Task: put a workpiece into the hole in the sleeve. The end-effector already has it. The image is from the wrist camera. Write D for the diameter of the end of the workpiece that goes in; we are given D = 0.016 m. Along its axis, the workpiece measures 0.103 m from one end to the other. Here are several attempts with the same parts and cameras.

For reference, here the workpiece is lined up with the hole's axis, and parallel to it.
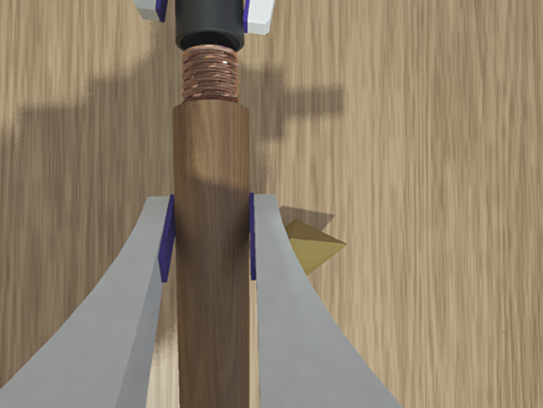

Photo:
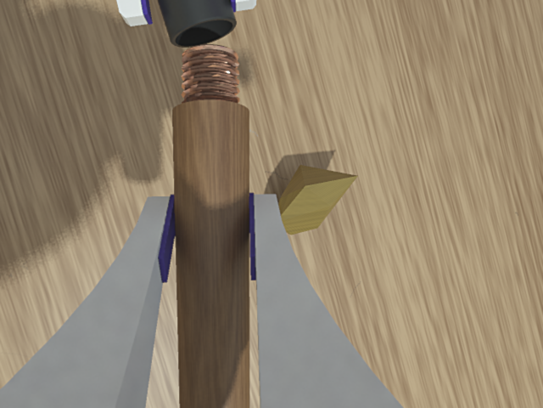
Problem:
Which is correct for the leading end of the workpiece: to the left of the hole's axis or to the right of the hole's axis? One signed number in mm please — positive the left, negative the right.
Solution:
0
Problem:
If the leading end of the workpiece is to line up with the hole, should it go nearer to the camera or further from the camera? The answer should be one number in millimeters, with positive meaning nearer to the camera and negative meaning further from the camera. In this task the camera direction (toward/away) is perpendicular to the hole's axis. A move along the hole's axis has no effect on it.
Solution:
0
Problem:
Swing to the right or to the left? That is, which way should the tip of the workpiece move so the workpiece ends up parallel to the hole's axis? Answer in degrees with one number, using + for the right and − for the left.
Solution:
-16
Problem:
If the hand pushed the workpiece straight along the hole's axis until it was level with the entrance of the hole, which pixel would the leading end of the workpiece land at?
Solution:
[203, 33]
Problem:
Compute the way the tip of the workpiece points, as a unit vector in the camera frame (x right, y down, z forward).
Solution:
[-0.03, -0.99, 0.12]

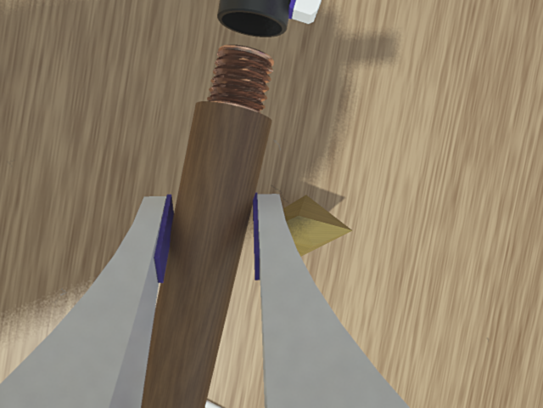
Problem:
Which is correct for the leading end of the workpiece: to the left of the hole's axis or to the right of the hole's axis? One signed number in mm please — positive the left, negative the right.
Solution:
0
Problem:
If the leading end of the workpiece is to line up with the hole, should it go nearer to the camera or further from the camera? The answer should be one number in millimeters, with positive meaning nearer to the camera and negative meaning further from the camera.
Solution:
0
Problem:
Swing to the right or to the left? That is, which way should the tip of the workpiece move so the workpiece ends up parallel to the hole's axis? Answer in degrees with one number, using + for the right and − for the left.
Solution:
-3
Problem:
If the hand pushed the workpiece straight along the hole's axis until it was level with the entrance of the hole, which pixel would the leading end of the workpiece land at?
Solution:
[251, 24]
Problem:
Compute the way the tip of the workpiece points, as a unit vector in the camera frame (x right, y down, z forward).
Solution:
[0.21, -0.98, 0.03]

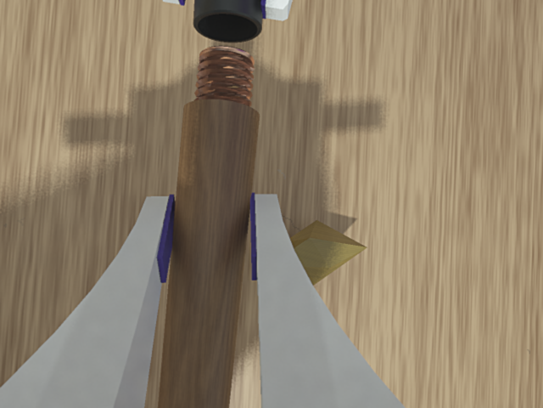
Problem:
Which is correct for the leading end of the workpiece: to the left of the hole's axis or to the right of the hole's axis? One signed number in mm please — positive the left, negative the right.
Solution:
0
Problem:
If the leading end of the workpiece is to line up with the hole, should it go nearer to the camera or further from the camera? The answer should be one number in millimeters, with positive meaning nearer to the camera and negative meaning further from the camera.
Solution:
2
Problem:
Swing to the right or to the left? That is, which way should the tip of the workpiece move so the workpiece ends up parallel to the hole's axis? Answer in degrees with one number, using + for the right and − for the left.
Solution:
-3
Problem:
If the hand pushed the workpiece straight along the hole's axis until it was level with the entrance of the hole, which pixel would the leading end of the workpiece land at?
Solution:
[228, 31]
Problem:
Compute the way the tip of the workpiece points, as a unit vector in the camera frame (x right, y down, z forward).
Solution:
[0.08, -0.99, 0.15]

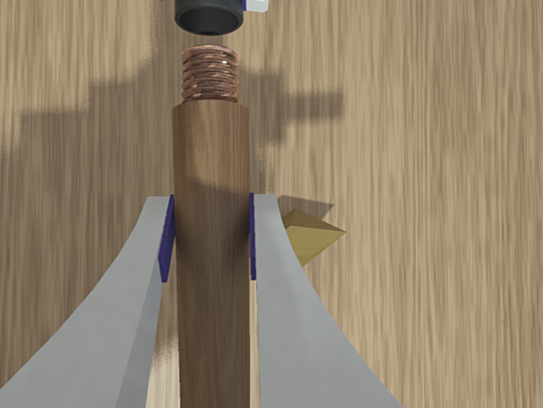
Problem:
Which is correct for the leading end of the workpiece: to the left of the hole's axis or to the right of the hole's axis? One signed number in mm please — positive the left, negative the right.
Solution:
0
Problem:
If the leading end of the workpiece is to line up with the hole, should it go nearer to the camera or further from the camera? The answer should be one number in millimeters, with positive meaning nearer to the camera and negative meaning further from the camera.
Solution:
0
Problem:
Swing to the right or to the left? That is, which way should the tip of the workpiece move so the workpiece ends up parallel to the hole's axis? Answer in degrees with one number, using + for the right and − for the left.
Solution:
0
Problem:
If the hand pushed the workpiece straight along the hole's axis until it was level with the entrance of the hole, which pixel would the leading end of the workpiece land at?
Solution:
[209, 21]
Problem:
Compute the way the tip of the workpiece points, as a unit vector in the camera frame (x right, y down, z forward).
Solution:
[-0.03, -0.99, 0.12]

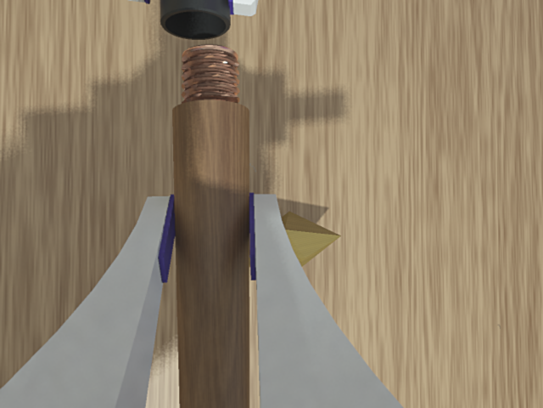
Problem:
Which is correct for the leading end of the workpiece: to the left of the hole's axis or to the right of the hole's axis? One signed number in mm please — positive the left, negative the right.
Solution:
-4
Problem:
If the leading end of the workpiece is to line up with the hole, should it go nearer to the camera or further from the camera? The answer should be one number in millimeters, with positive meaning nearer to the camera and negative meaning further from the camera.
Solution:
2
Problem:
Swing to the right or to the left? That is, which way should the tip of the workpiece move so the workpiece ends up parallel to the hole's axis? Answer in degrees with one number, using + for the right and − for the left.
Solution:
0
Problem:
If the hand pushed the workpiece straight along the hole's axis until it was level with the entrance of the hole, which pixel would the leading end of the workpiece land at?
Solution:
[209, 28]
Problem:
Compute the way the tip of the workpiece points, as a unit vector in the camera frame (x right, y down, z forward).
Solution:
[-0.03, -0.99, 0.12]

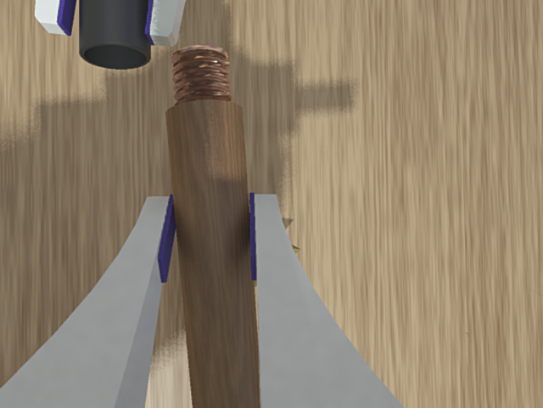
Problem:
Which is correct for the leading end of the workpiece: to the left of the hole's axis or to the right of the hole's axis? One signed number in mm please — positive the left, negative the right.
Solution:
-23
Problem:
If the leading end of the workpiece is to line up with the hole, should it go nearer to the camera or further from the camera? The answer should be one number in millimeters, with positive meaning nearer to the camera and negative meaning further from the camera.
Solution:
-5
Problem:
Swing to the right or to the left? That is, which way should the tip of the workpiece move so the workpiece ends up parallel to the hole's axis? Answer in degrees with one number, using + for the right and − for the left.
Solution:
3
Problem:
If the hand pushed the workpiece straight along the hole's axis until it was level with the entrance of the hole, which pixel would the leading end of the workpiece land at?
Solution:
[199, 53]
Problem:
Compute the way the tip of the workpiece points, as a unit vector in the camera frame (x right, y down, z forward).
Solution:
[-0.09, -0.99, 0.11]

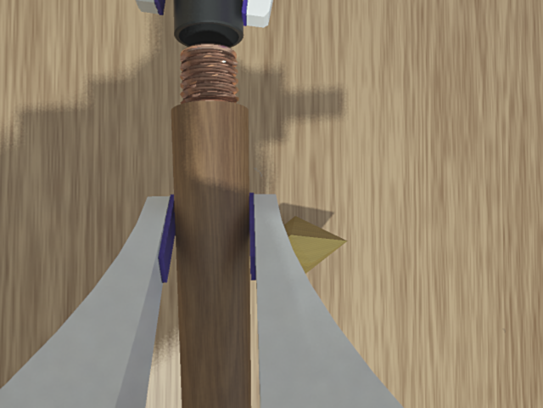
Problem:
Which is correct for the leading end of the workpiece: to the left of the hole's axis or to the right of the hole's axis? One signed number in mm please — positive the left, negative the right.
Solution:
0
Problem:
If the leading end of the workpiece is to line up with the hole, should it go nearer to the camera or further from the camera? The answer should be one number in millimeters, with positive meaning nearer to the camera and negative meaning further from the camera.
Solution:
0
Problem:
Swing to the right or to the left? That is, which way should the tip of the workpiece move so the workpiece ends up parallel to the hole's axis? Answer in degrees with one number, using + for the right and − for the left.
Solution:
1
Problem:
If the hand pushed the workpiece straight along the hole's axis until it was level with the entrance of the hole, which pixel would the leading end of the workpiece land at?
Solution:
[208, 36]
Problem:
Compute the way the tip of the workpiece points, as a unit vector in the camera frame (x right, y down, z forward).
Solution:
[-0.03, -1.00, 0.09]
